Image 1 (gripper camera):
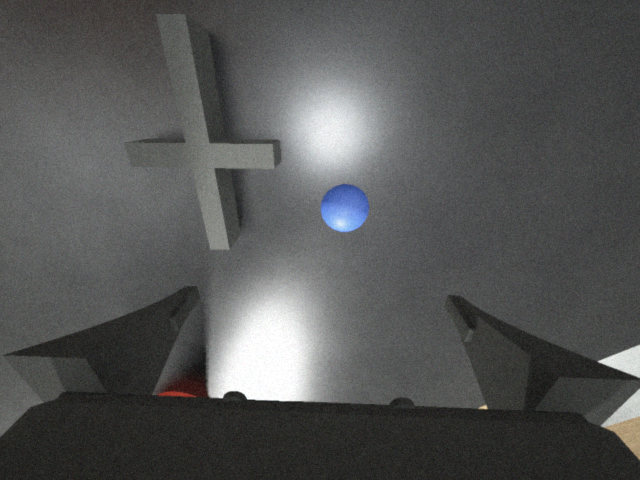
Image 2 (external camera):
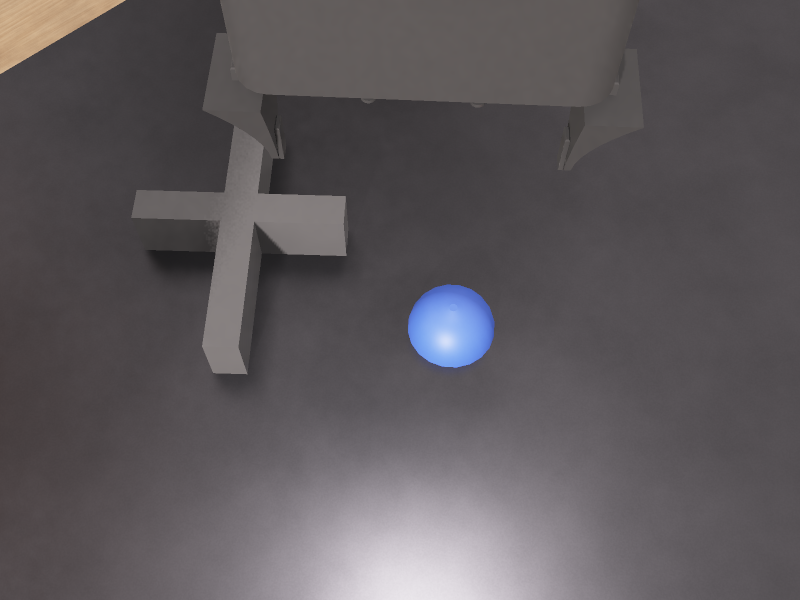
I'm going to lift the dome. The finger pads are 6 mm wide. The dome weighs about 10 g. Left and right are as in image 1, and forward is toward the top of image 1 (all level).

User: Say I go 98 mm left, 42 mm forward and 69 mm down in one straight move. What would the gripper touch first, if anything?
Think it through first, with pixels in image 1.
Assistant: Path of the gripper's tip: (321, 296) to (154, 156)
Height above the table: 121 mm to 52 mm
Nothing is in the way.
Answer: Nothing
